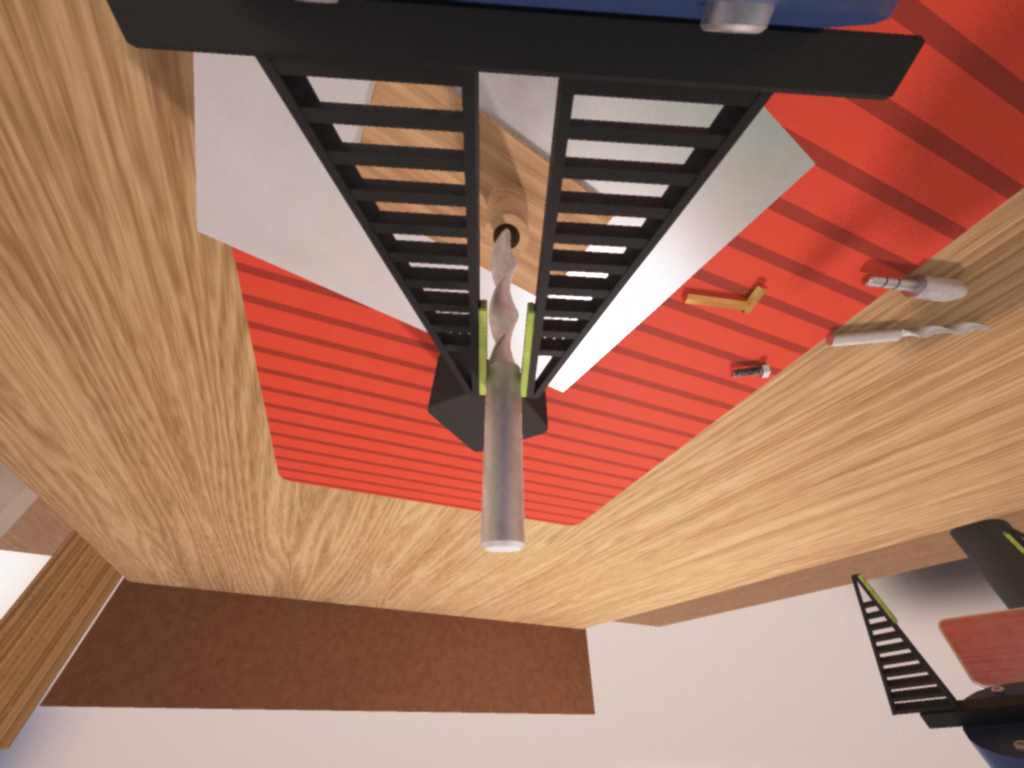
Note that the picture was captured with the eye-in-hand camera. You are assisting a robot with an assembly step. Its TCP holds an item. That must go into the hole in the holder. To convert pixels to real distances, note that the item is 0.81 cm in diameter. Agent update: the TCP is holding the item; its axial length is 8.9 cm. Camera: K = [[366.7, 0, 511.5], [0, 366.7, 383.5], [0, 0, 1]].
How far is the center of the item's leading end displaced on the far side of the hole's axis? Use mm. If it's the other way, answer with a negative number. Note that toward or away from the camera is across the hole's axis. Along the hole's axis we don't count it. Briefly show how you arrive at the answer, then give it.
Leading end at [504, 239], hole at [506, 237]
Gap along the axis ≈ 0.8 mm
Pushed straight in, it lands at [504, 238]
Its miss has a component of 1.8 px farther from the camera
Scale that way ≈ 3.09 px/mm
Offset = 1.8 / 3.09 = 0.6 mm
Final answer: 0.6
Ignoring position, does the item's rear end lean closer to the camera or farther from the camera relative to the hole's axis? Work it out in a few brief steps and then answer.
Leading end at [504, 239]
50 mm back along its center line: [503, 371]
If it were straight, that would be at [499, 348]
The difference has a component of 25.2 px farther from the camera
At about 3.15 px/mm, that's 25.2 / 3.15 = 8.0 mm
Its rear end leans asin(8.0 / 50) = 9° that way, so its leading end points closer to the camera
Final answer: farther
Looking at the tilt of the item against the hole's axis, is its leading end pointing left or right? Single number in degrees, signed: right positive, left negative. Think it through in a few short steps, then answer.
Leading end at [504, 239]
50 mm back along its center line: [503, 371]
If it were straight, that would be at [499, 348]
The difference has a component of 5.4 px right
At about 4.38 px/mm, that's 5.4 / 4.38 = 1.2 mm
Its rear end leans asin(1.2 / 50) = 1° that way, so its leading end points left
Final answer: -1
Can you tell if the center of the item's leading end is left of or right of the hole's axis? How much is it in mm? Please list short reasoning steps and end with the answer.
Leading end at [504, 239], hole at [506, 237]
Gap along the axis ≈ 0.8 mm
Pushed straight in, it lands at [504, 238]
Its miss has a component of 1.8 px left
Scale that way ≈ 3.2 px/mm
Offset = 1.8 / 3.2 = 0.6 mm
Final answer: 0.6 mm left
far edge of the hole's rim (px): [505, 249]
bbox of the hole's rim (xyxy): [492, 223, 519, 249]
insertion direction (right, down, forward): [0.01, -0.74, 0.67]
